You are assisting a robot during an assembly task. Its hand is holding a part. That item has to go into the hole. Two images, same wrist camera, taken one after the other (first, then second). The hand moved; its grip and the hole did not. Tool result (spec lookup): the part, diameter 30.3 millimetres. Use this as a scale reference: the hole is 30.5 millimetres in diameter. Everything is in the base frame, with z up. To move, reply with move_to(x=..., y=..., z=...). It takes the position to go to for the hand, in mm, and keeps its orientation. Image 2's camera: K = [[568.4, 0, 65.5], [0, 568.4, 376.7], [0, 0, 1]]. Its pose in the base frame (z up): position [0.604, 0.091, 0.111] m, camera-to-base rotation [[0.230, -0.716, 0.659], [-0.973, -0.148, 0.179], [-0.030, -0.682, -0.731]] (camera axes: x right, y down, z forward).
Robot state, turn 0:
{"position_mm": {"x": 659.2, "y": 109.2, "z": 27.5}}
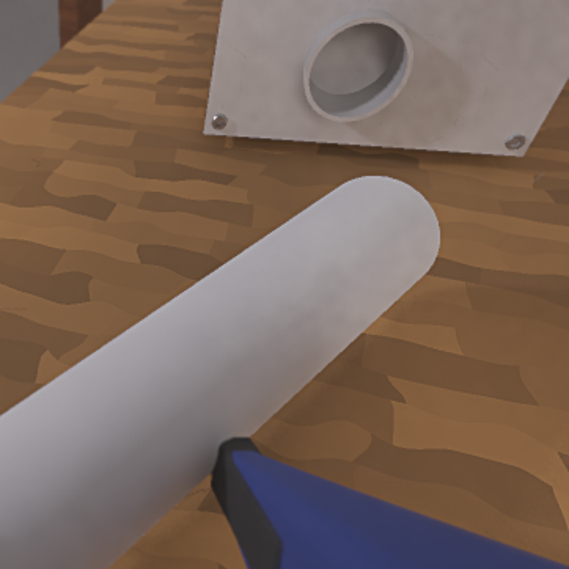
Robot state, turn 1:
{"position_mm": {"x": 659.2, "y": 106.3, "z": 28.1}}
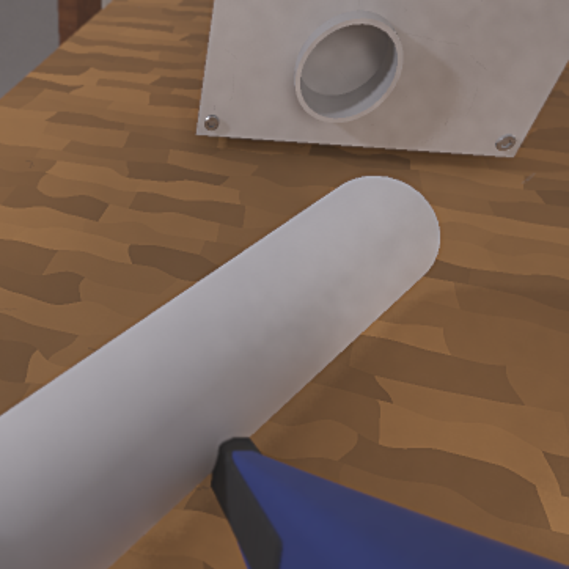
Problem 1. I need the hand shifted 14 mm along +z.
move_to(x=659.2, y=106.3, z=42.1)
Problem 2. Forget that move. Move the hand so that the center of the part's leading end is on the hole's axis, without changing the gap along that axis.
move_to(x=659.2, y=106.3, z=35.1)
